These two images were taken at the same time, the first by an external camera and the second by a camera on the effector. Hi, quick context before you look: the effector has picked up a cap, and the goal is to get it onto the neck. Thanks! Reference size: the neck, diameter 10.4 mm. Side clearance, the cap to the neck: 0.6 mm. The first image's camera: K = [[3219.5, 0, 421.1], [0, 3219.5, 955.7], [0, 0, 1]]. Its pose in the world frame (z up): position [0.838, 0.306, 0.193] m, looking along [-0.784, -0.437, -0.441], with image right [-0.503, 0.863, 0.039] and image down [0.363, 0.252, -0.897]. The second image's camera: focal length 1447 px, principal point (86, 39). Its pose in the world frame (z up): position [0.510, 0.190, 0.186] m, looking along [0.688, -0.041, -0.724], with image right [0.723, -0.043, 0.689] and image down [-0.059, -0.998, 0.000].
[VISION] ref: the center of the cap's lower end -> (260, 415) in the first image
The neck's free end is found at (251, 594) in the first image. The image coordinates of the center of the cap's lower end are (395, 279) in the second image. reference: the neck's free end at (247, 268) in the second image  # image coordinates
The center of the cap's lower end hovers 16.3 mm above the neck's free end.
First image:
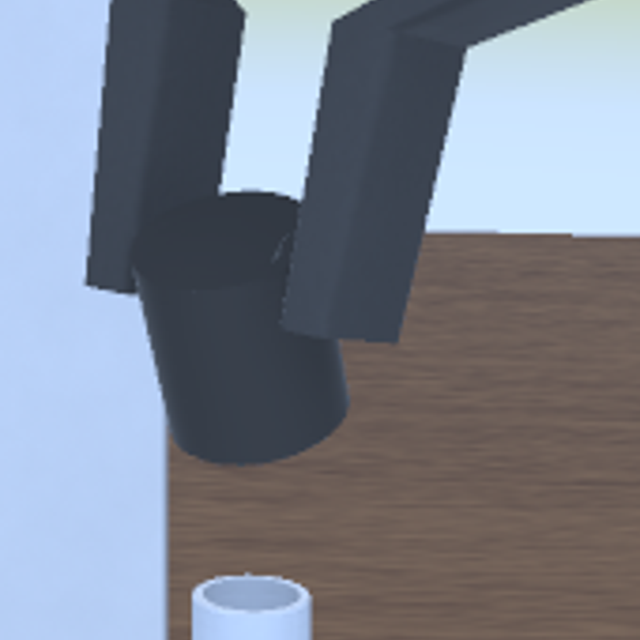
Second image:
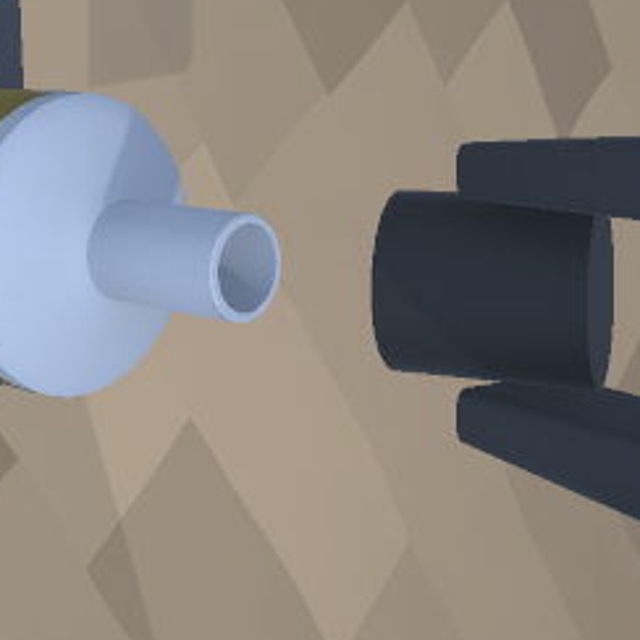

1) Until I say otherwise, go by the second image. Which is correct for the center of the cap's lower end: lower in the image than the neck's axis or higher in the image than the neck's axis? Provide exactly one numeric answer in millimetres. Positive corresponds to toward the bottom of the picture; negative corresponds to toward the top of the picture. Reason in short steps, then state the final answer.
Leading end at (395, 279), neck at (247, 268)
Gap along the axis ≈ 16.3 mm
Pushed straight on, it lands at (250, 258)
Its miss has a component of 9.9 px toward the top of the picture
Scale that way ≈ 10.65 px/mm
Offset = 9.9 / 10.65 = 0.9 mm
So: -0.9
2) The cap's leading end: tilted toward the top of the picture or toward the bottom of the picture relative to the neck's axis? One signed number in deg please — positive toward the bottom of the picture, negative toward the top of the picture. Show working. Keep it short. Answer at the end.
Leading end at (395, 279)
10 mm back along its center line: (513, 287)
If it were straight, that would be at (498, 294)
The difference has a component of 8.4 px toward the top of the picture
At about 12.22 px/mm, that's 8.4 / 12.22 = 0.7 mm
Its rear end leans asin(0.7 / 10) = 4° that way, so its leading end points toward the bottom of the picture
So: 4
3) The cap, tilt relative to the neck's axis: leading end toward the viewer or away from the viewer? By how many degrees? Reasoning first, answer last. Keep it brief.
If it were straight, the cap would be seen about 56° from end-on
It's seen about 75° from end-on
Its rear end leans 75 - 56 = 19° away from the viewer, so its leading end points toward the viewer
So: 19° toward
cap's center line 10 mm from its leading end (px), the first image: (239, 313)
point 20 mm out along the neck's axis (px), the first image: (255, 370)
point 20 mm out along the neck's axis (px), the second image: (429, 295)
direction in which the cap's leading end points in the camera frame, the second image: [-0.89, 0.00, 0.46]
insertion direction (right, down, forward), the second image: [-0.69, 0.00, 0.72]
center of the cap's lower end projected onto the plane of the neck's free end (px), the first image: (257, 597)
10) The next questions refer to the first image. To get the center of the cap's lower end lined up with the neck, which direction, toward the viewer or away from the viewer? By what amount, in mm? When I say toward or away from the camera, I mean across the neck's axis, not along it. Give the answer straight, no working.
0.8 mm away
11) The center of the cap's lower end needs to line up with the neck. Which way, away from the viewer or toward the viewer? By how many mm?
0.8 mm away
